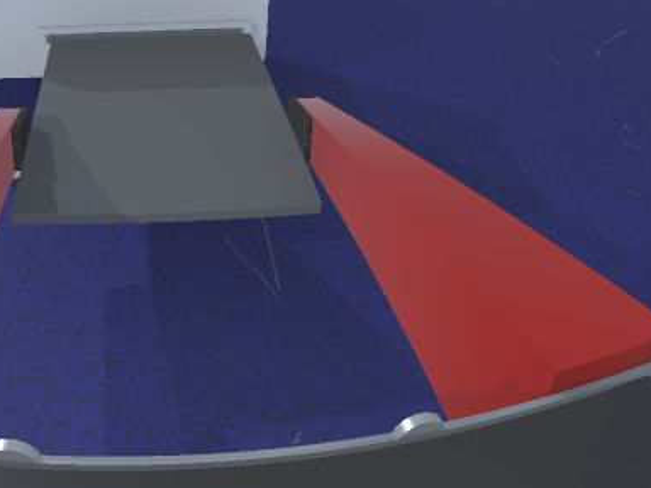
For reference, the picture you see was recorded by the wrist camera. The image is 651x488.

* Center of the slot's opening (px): (145, 36)
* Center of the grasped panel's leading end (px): (151, 40)
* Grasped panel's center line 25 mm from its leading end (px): (155, 73)
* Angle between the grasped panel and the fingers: 13°
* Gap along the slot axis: 3 mm
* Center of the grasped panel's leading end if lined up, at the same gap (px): (145, 39)
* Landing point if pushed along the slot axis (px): (151, 36)
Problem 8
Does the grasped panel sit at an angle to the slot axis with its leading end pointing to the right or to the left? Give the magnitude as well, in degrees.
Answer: 0°
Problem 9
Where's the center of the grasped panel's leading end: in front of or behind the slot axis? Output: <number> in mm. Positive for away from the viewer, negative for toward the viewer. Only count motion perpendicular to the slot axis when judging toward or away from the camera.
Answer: 0
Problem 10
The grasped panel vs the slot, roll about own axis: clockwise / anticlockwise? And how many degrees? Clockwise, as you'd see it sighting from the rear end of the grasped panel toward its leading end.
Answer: 0°
